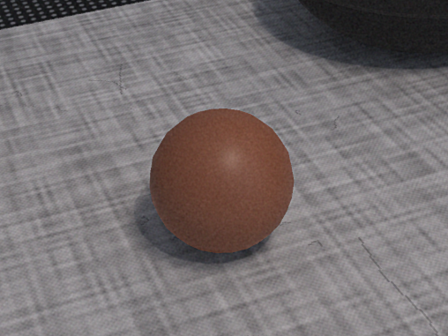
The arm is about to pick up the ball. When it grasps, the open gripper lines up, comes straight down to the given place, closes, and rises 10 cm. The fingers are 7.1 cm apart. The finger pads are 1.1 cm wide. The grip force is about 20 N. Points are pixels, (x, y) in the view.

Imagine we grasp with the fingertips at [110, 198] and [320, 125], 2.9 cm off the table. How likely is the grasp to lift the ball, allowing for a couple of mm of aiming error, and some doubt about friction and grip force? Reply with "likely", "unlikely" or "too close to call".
too close to call
